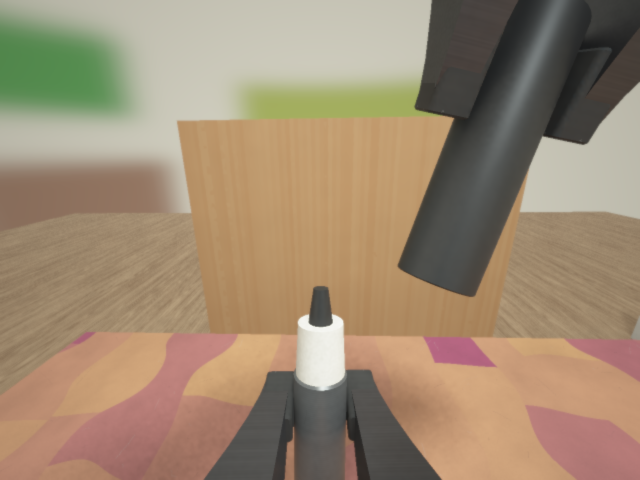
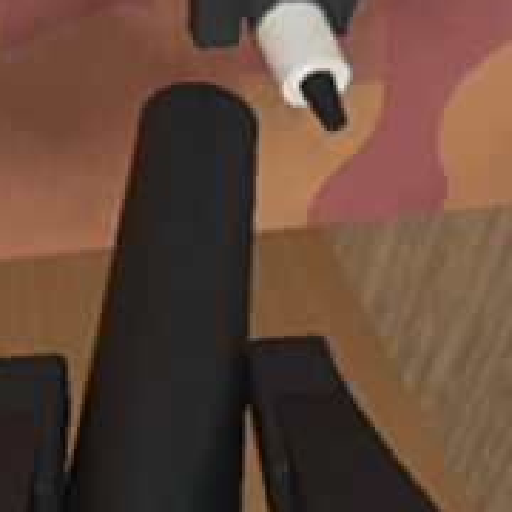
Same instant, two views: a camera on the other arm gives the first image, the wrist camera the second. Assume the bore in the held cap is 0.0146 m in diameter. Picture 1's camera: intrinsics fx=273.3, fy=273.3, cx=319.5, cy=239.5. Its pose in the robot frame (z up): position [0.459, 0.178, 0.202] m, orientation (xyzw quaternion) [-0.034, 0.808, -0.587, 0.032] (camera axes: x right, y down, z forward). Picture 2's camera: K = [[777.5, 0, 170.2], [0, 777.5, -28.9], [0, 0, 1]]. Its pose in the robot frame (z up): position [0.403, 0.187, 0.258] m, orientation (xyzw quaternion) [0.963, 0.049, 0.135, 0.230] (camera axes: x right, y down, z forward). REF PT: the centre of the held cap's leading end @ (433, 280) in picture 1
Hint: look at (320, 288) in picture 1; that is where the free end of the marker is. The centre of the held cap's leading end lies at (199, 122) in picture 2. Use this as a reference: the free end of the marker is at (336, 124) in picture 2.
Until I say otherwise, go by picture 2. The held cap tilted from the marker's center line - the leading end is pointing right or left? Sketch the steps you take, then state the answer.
Leading end at (199, 122)
30 mm back along its center line: (174, 324)
If it were straight, that would be at (260, 324)
The difference has a component of 77.8 px left
At about 8.79 px/mm, that's 77.8 / 8.79 = 8.9 mm
Its rear end leans asin(8.9 / 30) = 17° that way, so its leading end points right
Answer: Right
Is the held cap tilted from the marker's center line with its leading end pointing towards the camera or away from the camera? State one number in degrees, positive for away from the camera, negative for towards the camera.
8
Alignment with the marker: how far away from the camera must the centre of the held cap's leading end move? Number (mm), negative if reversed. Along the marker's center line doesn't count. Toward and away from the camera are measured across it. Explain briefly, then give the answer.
Picture 2: leading end at (199, 122), marker at (336, 124)
Picture 1: leading end at (433, 280), marker at (320, 288)
Let g be the gap along the axis, d the offset away from picture 2's camera, and s the offset to the right in picture 2
s ≈ -19.2 mm
In picture 2 it looks -7.8 mm out along the axis: 0.82 g + 0.57 d + 0.05 s = -7.8
In picture 1 it looks 25.3 mm across the axis (right is positive): -0.42 d - 0.91 s = 25.3
Solving: g = 4.6 mm, d = -18.6 mm
Answer: 18.6
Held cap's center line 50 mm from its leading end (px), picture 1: (524, 55)
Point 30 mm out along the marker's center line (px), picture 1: (321, 168)
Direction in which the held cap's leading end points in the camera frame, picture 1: [-0.33, 0.94, 0.11]
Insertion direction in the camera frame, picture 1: [-0.01, 0.99, 0.12]
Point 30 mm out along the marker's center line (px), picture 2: (418, 298)
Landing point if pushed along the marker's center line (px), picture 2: (192, 99)
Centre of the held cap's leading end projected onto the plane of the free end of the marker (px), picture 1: (432, 300)
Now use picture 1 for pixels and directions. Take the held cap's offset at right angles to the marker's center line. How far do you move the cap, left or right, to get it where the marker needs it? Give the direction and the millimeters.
26.5 mm left
